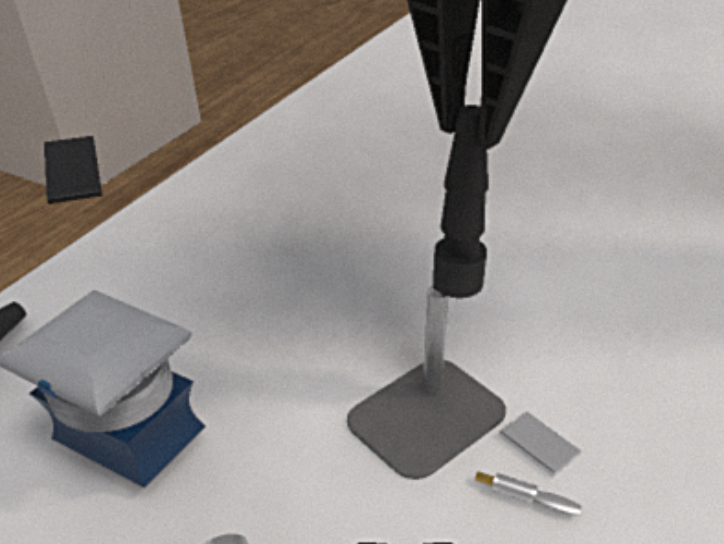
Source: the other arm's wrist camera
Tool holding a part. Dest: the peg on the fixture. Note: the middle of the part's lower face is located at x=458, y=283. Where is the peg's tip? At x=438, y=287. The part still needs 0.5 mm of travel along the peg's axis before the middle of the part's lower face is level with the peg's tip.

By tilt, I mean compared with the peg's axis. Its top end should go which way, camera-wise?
Toward the camera.

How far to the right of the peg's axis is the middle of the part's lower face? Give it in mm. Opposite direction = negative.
7.6

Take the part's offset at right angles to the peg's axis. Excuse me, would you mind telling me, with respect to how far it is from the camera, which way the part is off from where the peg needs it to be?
Too far from the camera

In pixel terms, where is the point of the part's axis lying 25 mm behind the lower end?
x=462, y=230

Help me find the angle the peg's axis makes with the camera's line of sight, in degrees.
52

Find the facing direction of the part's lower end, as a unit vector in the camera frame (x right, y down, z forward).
[-0.03, 0.73, 0.69]

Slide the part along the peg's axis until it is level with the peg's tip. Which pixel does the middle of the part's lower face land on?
x=457, y=284

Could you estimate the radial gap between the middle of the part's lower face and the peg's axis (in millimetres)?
8.2
